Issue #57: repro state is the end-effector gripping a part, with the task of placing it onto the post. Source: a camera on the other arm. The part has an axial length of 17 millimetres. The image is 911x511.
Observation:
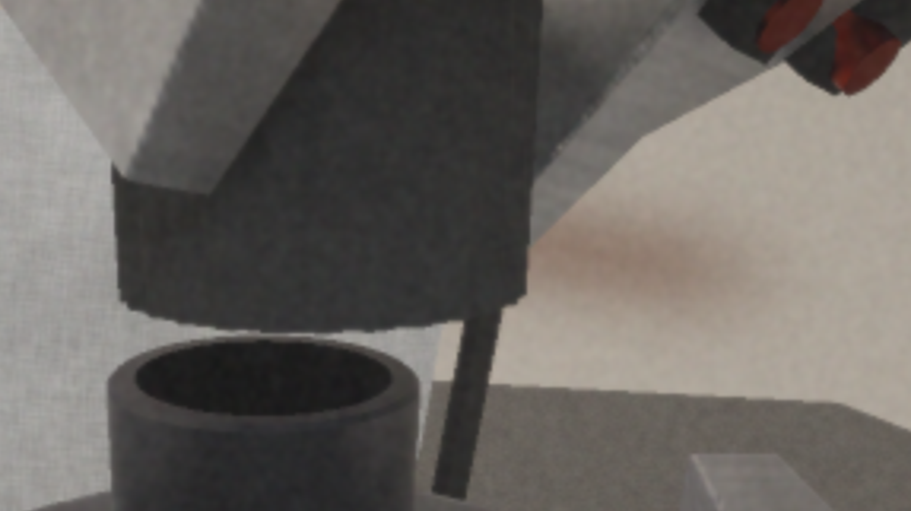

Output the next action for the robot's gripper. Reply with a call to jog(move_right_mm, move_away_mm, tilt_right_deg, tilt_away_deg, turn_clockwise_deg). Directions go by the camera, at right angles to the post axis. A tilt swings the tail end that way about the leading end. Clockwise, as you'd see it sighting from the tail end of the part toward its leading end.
jog(-3.7, 3.2, 1, -2, 0)
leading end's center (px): [321, 289]
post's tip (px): [263, 374]
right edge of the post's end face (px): [414, 375]
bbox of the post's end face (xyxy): [112, 335, 414, 423]
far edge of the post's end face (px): [266, 334]
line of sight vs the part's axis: 79°
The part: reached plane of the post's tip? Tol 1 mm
no
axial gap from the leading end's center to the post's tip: 7 mm
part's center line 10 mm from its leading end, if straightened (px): [324, 121]
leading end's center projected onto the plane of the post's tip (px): [319, 389]
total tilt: 3°
